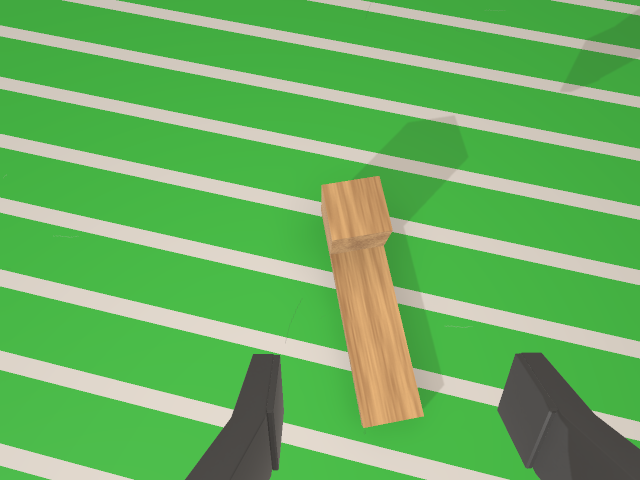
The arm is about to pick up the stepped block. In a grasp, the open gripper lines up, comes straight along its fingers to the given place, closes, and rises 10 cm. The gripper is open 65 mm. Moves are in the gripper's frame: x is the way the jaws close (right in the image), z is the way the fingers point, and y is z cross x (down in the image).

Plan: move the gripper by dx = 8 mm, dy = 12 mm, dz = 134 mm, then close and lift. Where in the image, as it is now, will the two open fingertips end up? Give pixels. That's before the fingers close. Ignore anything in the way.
[313, 225] and [417, 224]

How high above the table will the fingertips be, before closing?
26 mm

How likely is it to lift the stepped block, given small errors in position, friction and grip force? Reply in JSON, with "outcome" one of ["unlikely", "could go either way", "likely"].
{"outcome": "likely"}
